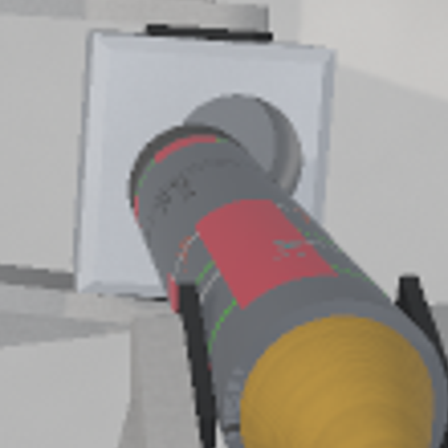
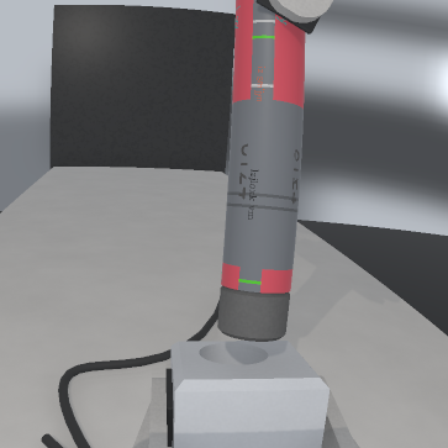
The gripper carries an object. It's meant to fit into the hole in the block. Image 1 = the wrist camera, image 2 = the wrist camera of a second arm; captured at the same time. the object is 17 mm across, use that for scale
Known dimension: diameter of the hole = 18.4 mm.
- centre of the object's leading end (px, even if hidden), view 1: (191, 186)
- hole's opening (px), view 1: (236, 161)
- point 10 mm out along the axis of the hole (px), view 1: (246, 169)
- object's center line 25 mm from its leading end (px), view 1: (216, 224)
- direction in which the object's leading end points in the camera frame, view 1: [-0.03, -0.15, 0.99]
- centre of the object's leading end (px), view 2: (251, 333)
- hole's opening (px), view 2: (233, 353)
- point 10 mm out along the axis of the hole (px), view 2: (235, 316)
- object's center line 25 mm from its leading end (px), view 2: (260, 231)
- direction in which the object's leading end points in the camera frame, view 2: [-0.05, 0.97, 0.25]
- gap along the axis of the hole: 7.4 mm
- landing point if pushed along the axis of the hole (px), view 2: (249, 361)
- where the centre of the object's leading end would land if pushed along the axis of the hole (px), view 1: (186, 180)
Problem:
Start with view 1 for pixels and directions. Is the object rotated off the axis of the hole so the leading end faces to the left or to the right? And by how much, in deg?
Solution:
0.6° left
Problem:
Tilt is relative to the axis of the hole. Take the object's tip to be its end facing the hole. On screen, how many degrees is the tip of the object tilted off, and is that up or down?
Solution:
3.1°, up
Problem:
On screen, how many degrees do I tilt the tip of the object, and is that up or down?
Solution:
3.1°, down
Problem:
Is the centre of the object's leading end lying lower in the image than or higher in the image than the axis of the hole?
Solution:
lower
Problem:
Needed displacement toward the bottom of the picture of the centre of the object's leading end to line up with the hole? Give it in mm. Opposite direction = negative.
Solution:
-2.6
